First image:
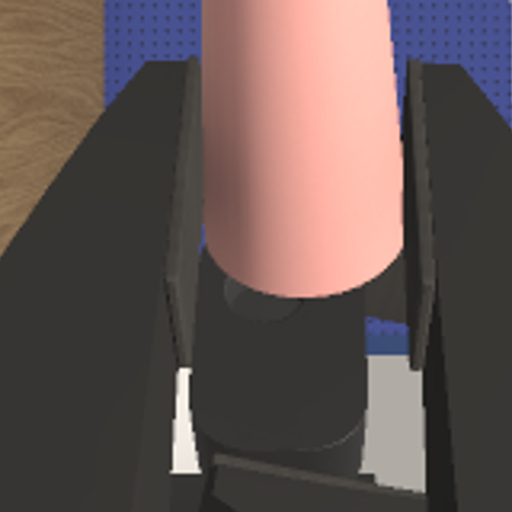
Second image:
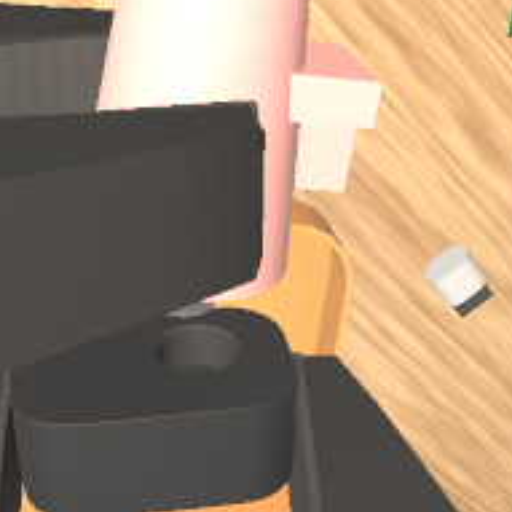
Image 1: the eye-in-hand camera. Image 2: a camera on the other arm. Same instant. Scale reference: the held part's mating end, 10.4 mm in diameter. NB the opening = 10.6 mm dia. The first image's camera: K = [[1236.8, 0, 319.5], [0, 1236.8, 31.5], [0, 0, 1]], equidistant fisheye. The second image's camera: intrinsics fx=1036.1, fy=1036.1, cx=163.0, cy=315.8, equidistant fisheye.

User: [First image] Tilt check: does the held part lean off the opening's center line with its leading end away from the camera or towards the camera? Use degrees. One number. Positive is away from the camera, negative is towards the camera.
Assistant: -9

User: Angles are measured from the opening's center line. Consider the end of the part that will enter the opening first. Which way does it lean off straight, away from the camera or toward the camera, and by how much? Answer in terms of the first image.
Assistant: Toward the camera, 9°

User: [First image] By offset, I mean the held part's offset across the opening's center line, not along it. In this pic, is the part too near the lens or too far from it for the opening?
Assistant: Too near

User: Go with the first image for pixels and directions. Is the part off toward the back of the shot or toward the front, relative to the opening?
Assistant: Toward the front

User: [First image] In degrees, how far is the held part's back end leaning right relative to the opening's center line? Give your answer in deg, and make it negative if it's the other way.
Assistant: -2

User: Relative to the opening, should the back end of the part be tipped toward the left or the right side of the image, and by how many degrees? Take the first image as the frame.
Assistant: Toward the right side, 2 degrees
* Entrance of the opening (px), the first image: (265, 288)
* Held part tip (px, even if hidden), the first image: (307, 258)
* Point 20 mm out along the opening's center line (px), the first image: (261, 197)
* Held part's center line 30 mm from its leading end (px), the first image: (297, 71)
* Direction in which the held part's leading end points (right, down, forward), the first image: [0.03, 0.82, 0.57]
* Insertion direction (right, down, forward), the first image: [-0.01, 0.73, 0.69]
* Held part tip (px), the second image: (174, 296)
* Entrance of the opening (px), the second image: (197, 348)
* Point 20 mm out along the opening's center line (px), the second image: (195, 213)
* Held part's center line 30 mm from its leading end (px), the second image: (206, 57)
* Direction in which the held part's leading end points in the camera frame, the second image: [-0.11, 0.86, 0.49]
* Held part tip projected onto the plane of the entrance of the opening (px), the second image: (176, 376)
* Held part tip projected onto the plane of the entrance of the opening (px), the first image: (307, 310)
